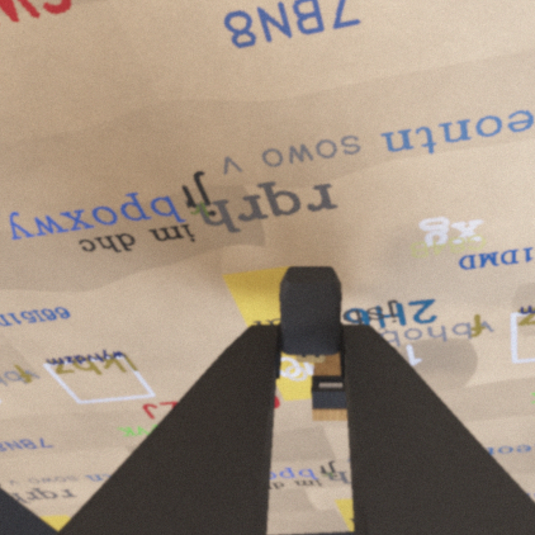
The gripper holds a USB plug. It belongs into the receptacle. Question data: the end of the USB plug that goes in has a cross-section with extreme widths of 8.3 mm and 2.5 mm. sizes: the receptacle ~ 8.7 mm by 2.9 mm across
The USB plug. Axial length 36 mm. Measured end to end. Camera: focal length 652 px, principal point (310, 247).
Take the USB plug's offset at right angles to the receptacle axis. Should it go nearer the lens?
Yes
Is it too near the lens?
No
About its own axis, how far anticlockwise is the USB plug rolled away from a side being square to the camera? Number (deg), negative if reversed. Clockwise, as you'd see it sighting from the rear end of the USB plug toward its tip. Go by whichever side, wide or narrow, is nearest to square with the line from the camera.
0
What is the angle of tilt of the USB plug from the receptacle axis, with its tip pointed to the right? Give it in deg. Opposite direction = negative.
-4
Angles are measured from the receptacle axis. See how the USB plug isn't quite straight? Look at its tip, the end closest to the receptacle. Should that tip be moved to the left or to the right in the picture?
Right
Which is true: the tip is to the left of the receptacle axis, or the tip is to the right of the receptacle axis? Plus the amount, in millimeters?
5.0 mm left
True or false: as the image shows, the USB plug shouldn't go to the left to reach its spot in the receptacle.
True
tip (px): (310, 359)
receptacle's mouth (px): (330, 383)
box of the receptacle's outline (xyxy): [315, 379, 345, 387]
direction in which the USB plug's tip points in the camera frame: [0.00, 0.69, 0.73]
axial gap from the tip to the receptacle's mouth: 11.3 mm
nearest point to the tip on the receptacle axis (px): (328, 361)
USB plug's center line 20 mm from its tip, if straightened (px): (305, 314)
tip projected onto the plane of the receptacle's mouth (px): (313, 381)
